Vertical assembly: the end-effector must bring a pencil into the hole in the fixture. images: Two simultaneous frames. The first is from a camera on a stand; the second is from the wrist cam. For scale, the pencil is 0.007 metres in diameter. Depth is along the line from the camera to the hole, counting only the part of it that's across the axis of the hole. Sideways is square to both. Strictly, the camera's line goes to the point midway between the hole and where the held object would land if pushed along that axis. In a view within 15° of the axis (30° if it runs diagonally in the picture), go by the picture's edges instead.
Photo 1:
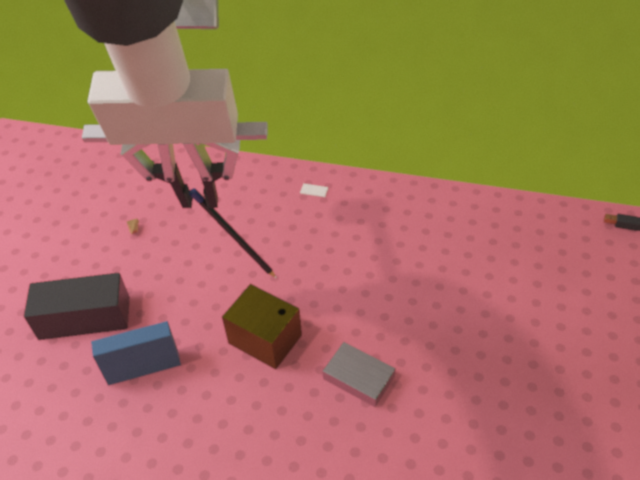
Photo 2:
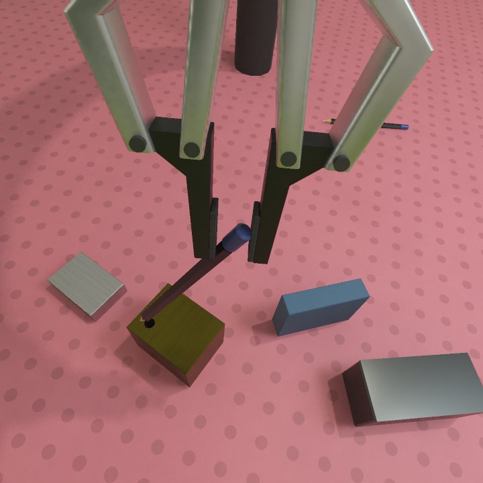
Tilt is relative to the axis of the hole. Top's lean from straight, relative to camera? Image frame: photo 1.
6° away from the camera.

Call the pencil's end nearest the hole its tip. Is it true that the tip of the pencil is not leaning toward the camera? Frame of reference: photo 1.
No

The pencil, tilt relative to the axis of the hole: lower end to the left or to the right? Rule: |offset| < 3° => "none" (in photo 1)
Right

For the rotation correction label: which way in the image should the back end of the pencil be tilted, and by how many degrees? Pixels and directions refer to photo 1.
Right, 27°

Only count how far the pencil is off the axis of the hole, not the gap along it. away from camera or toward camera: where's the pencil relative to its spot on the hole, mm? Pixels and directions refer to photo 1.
away from camera, 11.6 mm

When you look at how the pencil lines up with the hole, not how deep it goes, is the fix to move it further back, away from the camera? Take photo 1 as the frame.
No

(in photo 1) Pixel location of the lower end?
(276, 277)

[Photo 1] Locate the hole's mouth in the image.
(281, 311)

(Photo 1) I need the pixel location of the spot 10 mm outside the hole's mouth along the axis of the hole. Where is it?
(281, 305)

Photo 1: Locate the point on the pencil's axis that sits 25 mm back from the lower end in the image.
(260, 261)

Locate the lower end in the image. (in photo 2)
(141, 320)

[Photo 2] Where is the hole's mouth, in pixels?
(149, 323)

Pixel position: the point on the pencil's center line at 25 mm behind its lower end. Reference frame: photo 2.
(154, 309)

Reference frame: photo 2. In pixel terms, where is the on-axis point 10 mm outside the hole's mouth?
(147, 318)

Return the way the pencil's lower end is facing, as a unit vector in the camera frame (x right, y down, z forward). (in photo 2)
[-0.53, 0.44, 0.73]

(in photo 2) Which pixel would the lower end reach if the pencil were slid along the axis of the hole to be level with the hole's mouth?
(150, 338)

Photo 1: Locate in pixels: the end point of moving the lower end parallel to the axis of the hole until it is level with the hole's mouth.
(279, 301)
